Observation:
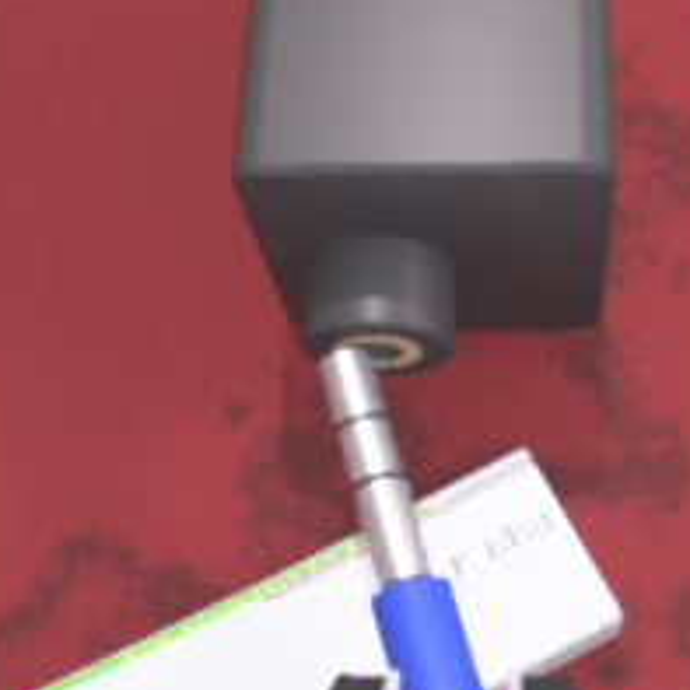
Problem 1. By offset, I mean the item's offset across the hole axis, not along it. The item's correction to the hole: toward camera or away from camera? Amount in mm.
Away from camera, 3.0 mm.
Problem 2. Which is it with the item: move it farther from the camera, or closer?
Move it farther from the camera, 3.0 mm.
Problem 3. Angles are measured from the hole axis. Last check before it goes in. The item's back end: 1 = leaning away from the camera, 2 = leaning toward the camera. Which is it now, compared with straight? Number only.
2
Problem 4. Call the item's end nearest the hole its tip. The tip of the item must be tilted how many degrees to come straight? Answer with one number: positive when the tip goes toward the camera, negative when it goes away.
+6°
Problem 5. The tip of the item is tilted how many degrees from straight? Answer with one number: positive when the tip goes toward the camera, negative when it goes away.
-6°
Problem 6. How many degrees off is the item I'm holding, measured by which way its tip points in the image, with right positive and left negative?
-16°
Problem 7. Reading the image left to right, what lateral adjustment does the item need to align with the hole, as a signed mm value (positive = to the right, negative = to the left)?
+4.1 mm
